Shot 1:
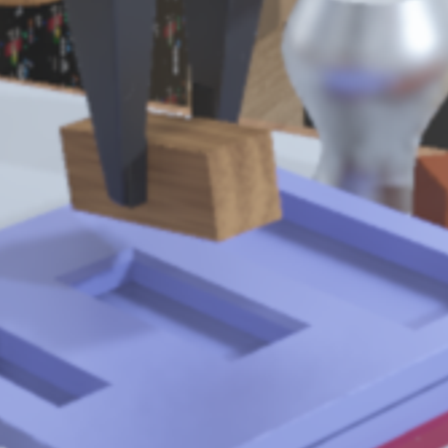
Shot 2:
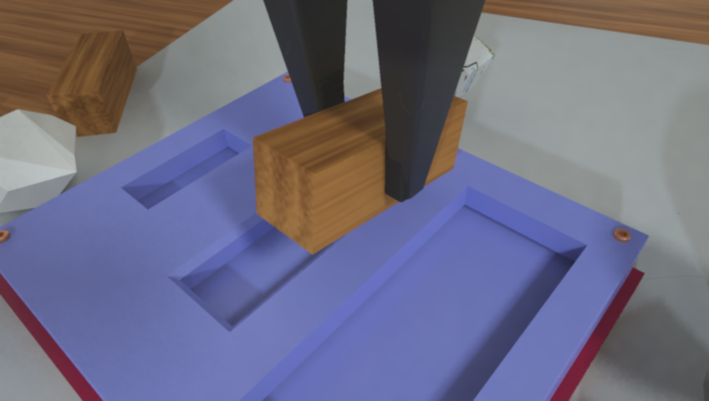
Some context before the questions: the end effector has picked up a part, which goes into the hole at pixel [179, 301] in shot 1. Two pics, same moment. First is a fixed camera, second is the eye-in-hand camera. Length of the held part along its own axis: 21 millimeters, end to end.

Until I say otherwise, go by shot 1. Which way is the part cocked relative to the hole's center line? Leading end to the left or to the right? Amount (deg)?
7° right

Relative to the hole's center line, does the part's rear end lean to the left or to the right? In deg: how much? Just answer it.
7° left

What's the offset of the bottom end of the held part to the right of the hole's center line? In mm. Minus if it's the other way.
-1

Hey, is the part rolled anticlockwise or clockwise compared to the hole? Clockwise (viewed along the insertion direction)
clockwise

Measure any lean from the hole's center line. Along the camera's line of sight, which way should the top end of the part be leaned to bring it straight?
Toward the camera

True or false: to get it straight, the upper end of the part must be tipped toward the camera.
True

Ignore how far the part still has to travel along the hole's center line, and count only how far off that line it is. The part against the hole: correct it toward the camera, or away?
toward the camera

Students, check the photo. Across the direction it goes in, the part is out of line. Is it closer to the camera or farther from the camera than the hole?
Farther
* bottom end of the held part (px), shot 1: (173, 213)
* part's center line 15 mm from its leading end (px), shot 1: (165, 153)
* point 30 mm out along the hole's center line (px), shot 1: (178, 181)
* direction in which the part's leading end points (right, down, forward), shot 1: [0.14, 0.90, 0.40]
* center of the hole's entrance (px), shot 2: (287, 233)
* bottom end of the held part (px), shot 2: (363, 189)
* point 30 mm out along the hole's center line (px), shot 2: (271, 146)
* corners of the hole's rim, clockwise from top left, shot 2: (177, 275), (329, 166), (382, 196), (230, 322)
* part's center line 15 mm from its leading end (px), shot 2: (368, 139)
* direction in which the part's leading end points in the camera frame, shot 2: [-0.07, 0.81, 0.58]
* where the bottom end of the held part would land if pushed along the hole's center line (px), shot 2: (364, 223)
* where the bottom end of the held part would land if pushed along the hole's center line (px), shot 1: (173, 262)

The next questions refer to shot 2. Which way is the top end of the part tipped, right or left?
It's tipped right.
